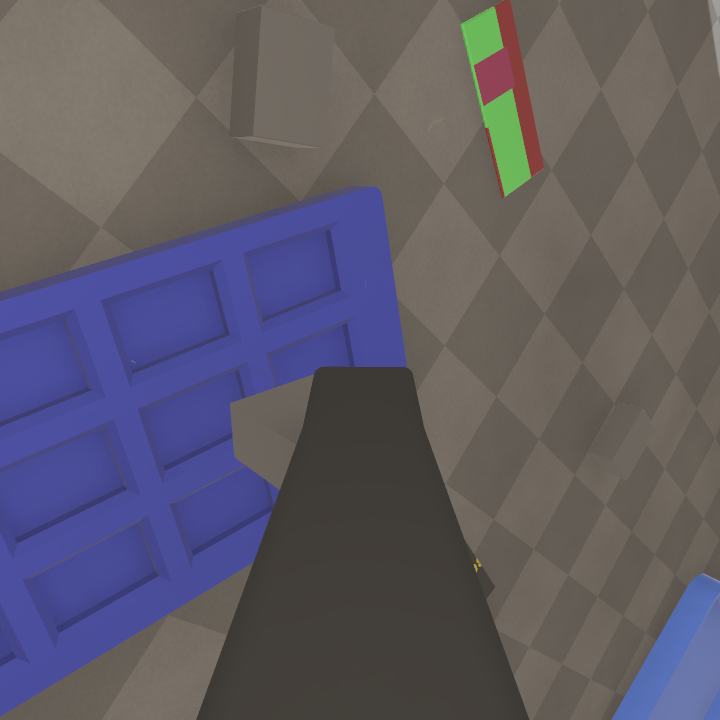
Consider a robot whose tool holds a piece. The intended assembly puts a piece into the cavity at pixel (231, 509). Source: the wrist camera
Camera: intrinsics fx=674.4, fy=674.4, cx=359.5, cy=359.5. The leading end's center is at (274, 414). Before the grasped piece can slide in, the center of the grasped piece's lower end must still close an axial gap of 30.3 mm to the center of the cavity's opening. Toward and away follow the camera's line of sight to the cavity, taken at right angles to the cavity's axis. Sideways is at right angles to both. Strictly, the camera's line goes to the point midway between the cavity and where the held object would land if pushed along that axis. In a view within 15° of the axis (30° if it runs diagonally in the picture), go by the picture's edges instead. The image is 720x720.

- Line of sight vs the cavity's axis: 38°
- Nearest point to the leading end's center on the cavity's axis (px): (308, 576)
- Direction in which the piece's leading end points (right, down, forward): [-0.66, -0.29, 0.69]
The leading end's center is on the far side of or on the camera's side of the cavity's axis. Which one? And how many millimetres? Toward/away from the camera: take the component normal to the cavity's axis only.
Camera's side, 28.3 mm
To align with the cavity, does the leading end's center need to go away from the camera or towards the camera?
Away
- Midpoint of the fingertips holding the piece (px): (363, 448)
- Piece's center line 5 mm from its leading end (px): (292, 425)
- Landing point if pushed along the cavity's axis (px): (195, 368)
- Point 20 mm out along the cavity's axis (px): (279, 550)
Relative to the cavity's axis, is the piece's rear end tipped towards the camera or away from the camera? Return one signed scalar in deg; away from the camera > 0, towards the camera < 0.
6
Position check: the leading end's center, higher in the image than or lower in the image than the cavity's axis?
Higher
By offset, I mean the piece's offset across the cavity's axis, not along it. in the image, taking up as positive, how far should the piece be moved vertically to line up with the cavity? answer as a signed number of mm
-18.6 mm
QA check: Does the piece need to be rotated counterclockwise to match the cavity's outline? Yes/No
Yes
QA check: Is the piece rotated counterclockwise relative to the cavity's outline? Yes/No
No
